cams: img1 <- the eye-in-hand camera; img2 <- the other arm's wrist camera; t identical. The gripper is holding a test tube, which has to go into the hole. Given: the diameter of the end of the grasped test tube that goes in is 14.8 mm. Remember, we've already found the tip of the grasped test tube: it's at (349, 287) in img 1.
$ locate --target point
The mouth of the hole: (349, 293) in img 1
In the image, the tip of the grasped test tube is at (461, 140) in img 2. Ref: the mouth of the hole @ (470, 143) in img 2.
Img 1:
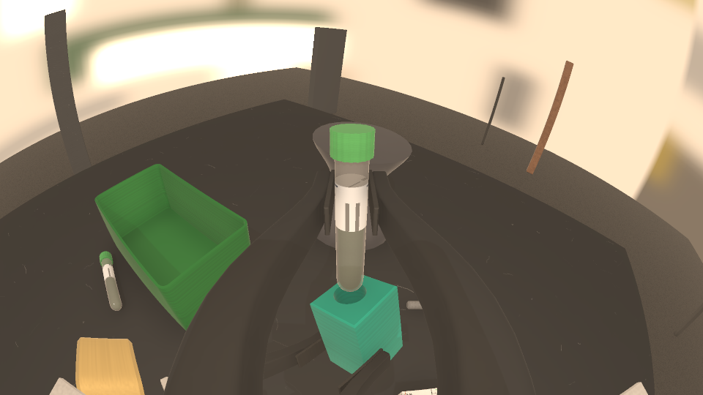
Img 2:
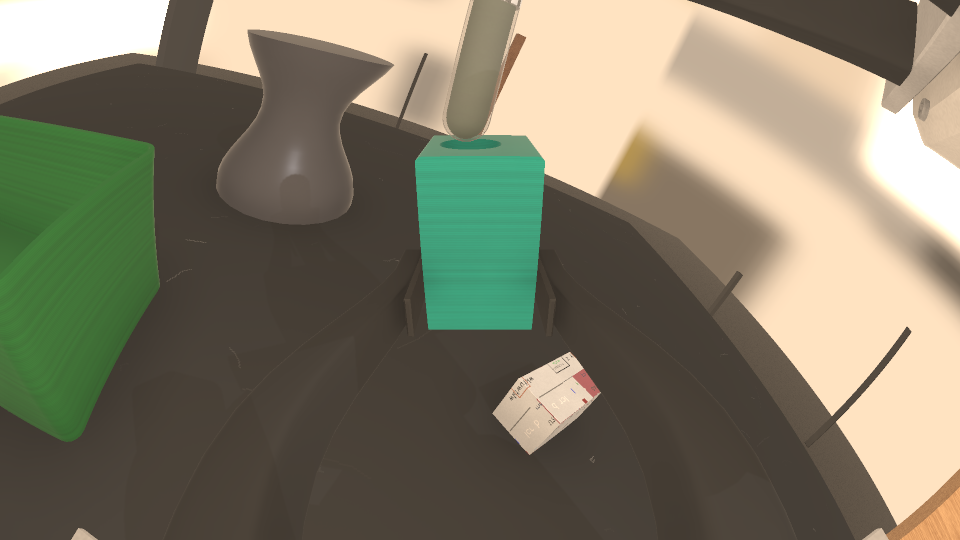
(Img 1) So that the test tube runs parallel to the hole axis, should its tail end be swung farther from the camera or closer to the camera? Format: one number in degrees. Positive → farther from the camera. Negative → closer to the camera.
10

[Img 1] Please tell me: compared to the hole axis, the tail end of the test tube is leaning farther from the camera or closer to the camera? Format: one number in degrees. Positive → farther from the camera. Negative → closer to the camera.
-10

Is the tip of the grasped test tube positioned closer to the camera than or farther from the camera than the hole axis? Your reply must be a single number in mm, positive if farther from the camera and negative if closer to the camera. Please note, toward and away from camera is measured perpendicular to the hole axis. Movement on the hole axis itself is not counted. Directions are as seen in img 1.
5

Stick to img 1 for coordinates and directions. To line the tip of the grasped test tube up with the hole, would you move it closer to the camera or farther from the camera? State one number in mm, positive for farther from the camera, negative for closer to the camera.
-5

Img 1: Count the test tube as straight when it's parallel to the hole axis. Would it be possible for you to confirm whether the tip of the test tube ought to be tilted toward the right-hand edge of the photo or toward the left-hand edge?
It ought to be tilted toward the right-hand edge.

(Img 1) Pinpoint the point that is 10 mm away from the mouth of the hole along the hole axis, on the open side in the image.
(346, 279)

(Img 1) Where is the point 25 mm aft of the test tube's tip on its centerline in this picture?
(350, 254)

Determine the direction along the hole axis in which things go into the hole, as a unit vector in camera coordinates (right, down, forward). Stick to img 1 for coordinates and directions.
[0.17, 0.93, 0.33]

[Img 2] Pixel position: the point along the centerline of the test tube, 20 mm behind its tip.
(476, 78)

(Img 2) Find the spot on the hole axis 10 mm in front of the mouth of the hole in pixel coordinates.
(470, 111)

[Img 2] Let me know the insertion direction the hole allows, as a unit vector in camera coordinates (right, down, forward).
[0.00, 0.87, 0.50]

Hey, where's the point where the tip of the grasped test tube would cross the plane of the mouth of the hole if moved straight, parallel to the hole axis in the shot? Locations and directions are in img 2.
(461, 141)

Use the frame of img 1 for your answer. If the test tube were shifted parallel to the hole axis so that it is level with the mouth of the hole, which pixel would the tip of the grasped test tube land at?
(349, 288)

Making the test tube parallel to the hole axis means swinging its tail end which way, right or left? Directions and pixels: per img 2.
left

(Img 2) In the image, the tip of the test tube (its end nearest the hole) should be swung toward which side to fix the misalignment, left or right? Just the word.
right
